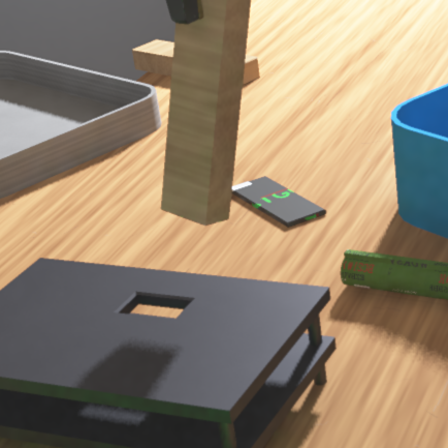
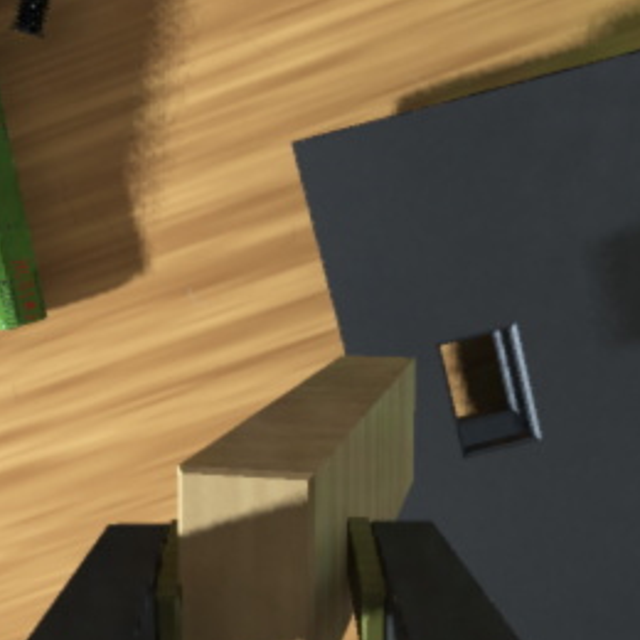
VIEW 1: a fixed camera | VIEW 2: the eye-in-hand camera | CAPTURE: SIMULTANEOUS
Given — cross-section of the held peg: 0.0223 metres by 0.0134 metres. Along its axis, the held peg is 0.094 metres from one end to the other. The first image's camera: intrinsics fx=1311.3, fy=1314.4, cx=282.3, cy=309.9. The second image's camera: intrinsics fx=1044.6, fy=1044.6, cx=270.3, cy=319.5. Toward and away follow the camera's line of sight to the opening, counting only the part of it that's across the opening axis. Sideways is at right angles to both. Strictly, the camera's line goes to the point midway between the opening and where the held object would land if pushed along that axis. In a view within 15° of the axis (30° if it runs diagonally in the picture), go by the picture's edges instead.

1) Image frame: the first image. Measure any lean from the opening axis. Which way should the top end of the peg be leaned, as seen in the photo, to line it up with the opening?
Left
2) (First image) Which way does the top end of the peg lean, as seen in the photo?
Right
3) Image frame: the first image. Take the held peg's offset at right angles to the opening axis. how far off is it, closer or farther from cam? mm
farther, 16.0 mm
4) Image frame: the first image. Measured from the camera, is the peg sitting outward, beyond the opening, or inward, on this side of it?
Outward
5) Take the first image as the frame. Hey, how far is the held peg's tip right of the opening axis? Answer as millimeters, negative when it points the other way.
20.2
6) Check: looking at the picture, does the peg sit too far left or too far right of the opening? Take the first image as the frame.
Too far right
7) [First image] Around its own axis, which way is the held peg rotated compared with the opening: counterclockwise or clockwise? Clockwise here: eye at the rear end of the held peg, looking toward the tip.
Clockwise
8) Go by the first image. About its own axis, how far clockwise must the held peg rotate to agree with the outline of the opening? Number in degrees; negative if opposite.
-14.2
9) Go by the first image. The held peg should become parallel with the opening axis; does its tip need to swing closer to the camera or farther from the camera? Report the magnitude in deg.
Farther, 5.1°
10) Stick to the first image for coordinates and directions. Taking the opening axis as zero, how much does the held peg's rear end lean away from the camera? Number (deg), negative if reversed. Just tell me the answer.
5.1
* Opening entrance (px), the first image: (154, 305)
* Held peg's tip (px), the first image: (194, 215)
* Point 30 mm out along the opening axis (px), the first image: (141, 231)
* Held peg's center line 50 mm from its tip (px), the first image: (206, 82)
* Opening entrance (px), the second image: (489, 392)
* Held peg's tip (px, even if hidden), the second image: (377, 417)
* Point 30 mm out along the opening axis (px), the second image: (523, 434)
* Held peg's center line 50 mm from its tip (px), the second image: (327, 479)
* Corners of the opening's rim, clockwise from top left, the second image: (441, 346), (512, 328), (536, 437), (466, 454)
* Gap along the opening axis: 25.8 mm
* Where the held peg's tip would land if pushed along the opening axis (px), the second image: (364, 382)
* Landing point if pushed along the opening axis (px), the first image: (204, 277)
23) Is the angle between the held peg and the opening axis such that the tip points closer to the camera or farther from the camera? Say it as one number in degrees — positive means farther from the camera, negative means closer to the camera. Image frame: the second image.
12.0
